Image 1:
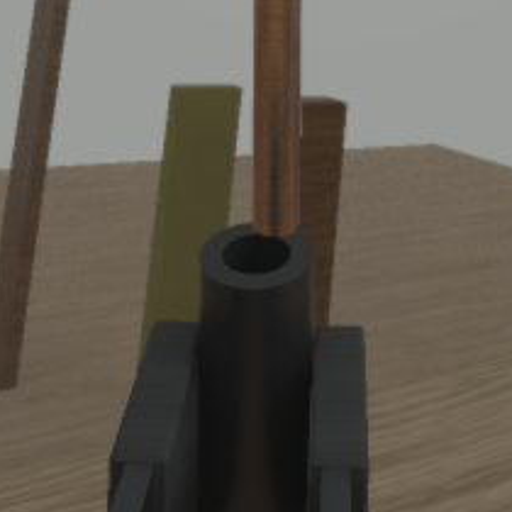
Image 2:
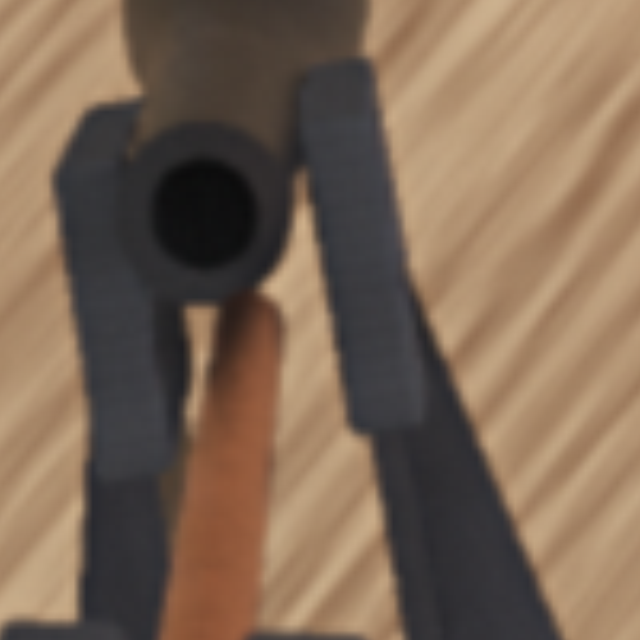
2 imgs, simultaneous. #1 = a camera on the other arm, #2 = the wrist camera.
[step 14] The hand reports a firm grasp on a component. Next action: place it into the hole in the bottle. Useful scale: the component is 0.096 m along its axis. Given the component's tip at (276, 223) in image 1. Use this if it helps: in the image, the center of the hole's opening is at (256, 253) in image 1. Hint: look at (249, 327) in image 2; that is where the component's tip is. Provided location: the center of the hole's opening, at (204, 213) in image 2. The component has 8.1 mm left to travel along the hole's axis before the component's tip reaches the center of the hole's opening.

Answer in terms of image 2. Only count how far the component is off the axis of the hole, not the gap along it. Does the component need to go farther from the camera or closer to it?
Closer to the camera, by 5.3 mm.
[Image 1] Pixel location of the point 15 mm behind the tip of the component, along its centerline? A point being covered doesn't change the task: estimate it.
(276, 107)
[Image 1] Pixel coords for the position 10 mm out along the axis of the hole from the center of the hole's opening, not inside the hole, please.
(256, 180)
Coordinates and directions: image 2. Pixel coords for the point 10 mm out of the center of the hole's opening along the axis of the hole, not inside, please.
(195, 255)
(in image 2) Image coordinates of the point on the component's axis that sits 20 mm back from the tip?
(236, 430)
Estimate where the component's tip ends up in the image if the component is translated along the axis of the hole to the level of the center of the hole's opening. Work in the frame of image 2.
(254, 290)
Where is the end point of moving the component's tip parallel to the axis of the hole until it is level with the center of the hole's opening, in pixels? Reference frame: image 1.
(275, 285)
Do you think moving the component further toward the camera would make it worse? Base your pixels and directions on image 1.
Yes
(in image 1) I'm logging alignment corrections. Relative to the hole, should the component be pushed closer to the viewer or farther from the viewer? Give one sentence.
It should be pushed farther from the viewer.
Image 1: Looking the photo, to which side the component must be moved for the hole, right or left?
Left
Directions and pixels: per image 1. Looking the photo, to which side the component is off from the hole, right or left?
Right
